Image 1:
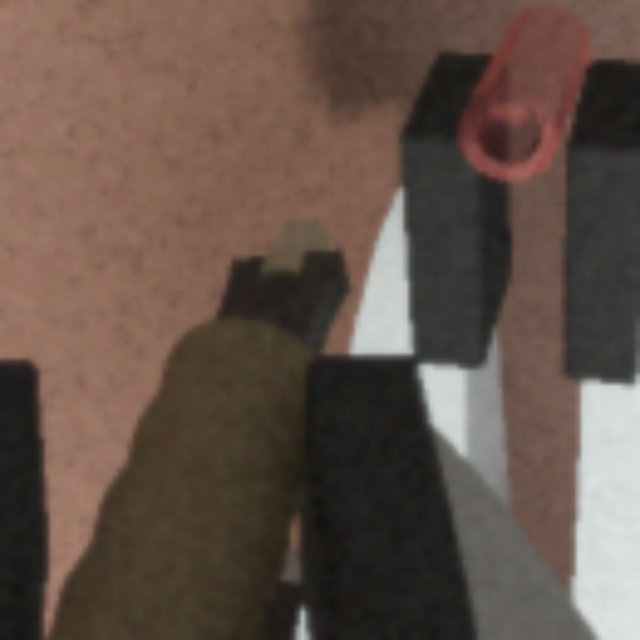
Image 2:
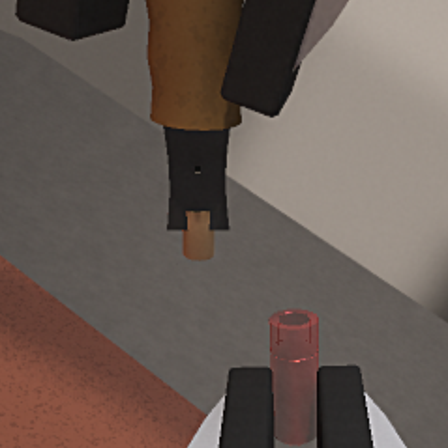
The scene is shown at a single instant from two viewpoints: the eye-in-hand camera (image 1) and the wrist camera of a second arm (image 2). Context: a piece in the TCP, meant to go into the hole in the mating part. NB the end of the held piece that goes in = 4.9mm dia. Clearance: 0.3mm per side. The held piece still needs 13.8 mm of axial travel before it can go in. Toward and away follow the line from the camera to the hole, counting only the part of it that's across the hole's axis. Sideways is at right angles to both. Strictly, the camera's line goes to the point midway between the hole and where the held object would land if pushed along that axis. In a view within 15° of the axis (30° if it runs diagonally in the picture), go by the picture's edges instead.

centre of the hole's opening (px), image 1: (508, 135)
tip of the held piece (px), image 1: (302, 242)
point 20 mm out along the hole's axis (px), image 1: (465, 231)
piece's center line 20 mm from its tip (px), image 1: (249, 383)
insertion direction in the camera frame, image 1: [0.30, -0.43, 0.85]
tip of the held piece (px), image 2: (198, 254)
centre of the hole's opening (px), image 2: (293, 318)
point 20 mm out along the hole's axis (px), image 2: (292, 206)
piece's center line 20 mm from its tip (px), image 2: (196, 125)
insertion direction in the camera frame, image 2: [0.00, 0.91, 0.42]
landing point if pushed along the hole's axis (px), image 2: (205, 333)
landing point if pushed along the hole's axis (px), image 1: (344, 178)
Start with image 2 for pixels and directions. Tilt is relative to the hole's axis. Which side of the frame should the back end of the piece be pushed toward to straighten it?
Left
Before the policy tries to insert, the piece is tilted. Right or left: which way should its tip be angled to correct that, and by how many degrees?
Right, 4 degrees
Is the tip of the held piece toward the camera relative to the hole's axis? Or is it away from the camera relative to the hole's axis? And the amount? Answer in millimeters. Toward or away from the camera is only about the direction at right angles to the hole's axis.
4 mm toward
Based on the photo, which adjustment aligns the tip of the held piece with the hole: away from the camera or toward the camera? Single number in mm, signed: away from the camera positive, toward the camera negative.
4
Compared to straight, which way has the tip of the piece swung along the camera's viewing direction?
Away from the camera
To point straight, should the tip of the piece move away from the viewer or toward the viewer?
toward
